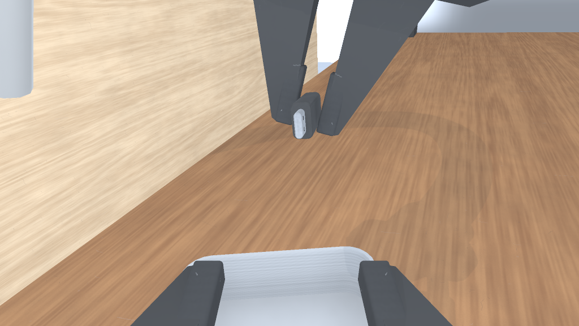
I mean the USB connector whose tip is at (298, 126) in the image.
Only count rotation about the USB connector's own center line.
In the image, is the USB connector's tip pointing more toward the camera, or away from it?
toward
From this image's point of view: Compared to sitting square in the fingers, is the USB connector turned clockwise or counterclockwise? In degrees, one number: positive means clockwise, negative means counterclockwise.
-18
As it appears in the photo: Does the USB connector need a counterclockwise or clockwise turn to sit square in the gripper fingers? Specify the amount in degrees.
18° clockwise
